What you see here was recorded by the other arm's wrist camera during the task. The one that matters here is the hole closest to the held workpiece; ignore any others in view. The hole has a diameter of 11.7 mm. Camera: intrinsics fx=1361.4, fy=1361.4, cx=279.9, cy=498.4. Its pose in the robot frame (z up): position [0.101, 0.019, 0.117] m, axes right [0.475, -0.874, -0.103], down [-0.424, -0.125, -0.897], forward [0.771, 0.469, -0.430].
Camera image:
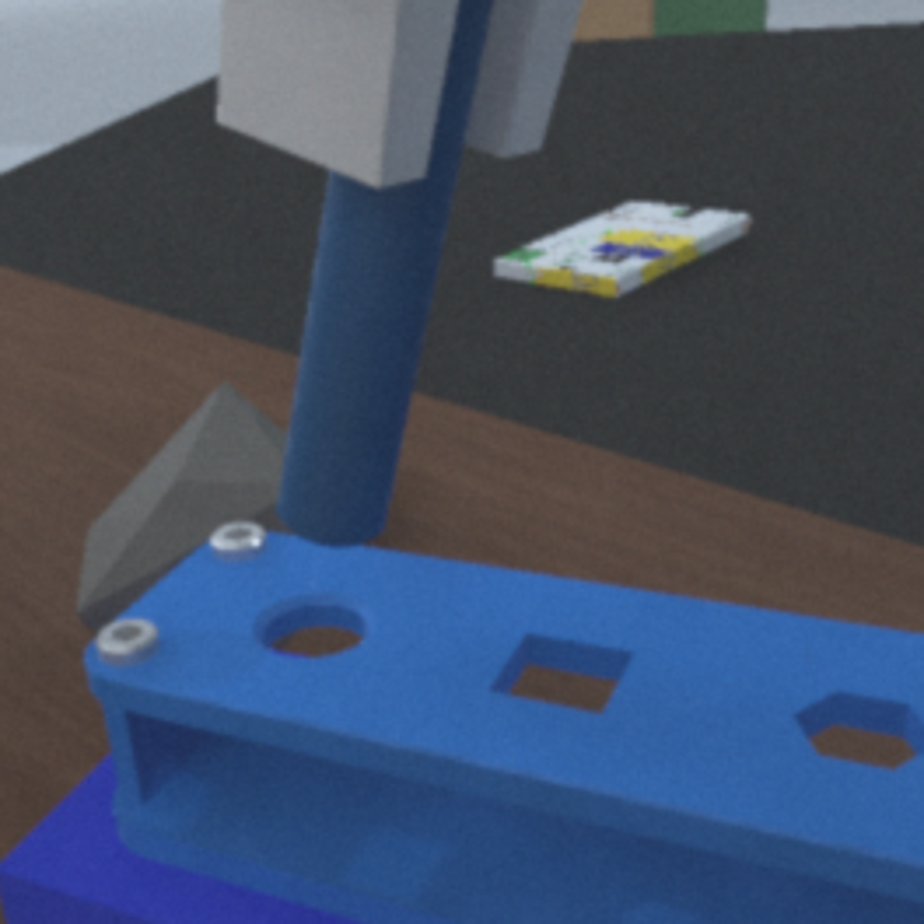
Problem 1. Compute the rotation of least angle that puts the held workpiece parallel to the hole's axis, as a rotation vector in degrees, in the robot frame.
[-15, -2, 0]
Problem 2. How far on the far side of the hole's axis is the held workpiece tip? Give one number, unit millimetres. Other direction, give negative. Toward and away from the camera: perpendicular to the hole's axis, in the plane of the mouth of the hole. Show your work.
Bottom at (329, 522), hole at (314, 624)
Gap along the axis ≈ 13.6 mm
Pushed straight in, it lands at (340, 635)
Its miss has a component of 13.7 px nearer to the camera
Scale that way ≈ 4.79 px/mm
Offset = 13.7 / 4.79 = 2.9 mm
Final answer: -2.9
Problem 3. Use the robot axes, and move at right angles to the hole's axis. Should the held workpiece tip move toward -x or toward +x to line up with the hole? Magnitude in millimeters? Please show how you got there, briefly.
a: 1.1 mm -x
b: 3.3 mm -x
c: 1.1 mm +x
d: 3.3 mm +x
Move to the right ≈ -2.8 mm, along [0.50, -0.87, 0.00]
Move further from the camera ≈ 2.9 mm, along [0.87, 0.50, 0.00]
x: -2.8 × 0.5 + 2.9 × 0.87 = 1.1 mm
Final answer: c
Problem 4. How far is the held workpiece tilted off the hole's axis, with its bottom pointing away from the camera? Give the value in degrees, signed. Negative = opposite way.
6
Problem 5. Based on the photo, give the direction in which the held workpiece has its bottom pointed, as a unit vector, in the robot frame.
[-0.03, 0.25, -0.97]
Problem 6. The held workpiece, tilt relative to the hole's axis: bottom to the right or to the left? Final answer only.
Left
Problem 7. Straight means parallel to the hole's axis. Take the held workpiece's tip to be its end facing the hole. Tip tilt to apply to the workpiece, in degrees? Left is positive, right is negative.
-13°
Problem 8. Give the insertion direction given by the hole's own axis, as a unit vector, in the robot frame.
[0.00, 0.00, -1.00]
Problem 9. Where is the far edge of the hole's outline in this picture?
(311, 597)
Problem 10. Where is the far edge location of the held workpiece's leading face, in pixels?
(327, 498)
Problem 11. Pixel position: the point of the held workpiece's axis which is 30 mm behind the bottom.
(379, 248)
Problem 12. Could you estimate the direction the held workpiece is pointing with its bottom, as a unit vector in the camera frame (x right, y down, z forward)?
[-0.13, 0.85, 0.51]
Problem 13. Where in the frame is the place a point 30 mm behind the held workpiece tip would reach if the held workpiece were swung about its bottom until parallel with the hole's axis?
(301, 237)
